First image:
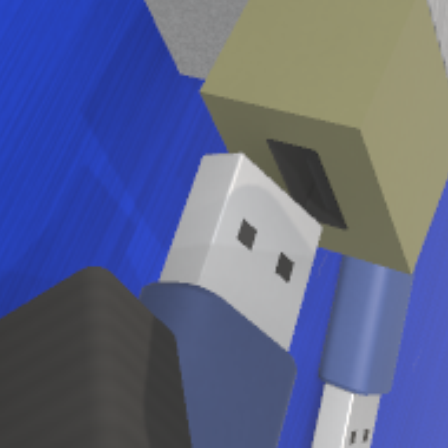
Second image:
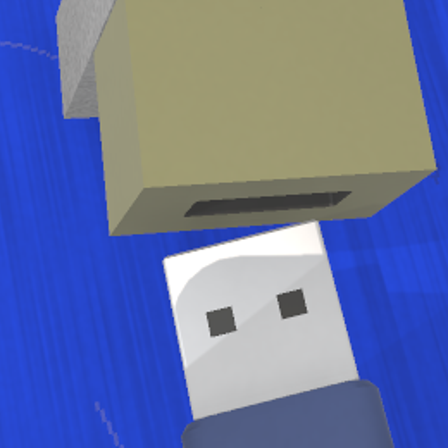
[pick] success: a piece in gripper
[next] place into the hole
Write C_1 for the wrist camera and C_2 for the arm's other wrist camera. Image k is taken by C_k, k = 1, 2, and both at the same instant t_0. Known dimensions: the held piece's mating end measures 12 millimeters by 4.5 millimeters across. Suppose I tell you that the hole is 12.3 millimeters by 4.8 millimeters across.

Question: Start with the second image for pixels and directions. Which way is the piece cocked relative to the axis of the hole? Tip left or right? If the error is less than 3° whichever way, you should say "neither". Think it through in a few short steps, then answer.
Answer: Tip at [242, 245]
10 mm back along its center line: [272, 378]
If it were straight, that would be at [260, 382]
The difference has a component of 12.9 px right
At about 13.78 px/mm, that's 12.9 / 13.78 = 0.9 mm
Its back end leans asin(0.9 / 10) = 5° that way, so its tip points left
=> Left

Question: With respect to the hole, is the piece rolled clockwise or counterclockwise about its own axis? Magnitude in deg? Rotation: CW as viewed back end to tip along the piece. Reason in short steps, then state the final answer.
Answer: Across its tip, its midline runs from [165, 264] to [318, 225]
Matched to the hole, that would run from [166, 256] to [315, 234]
So it's rolled about 20° counterclockwise
=> 20° counterclockwise

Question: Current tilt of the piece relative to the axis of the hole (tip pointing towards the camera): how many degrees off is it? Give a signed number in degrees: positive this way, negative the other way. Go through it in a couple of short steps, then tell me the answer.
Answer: If it were straight, the piece would be seen about 79° from end-on
It's seen about 74° from end-on
Its back end leans 79 - 74 = 5° closer to the camera, so its tip points farther from the camera
=> -5

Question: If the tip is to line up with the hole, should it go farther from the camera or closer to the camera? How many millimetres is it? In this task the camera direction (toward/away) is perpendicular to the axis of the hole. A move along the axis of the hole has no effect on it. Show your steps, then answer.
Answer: The second image: tip at [242, 245], hole at [267, 203]
The first image: tip at [263, 189], hole at [307, 185]
Let g be the gap along the axis, d the offset away from the second image's camera, and s the offset to the right in the second image
s ≈ -2.3 mm
In the second image it looks 2.8 mm out along the axis: 0.98 g + 0.22 d = 2.8
In the first image it looks -3.1 mm across the axis (right is positive): -0.74 d + 0.67 s = -3.1
Solving: g = 2.4 mm, d = 2.1 mm
=> 2.1 mm closer

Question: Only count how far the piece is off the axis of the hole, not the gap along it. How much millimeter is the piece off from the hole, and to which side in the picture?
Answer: 2.3 mm to the left
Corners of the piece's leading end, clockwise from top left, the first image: [202, 153], [242, 150], [324, 226], [283, 225]
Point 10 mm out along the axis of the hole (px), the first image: [262, 287]
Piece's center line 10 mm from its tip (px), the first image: [229, 299]
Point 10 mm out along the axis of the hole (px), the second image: [287, 341]
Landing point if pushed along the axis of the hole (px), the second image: [238, 214]
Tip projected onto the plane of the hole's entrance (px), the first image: [274, 167]

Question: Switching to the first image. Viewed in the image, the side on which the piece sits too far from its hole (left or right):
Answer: Left
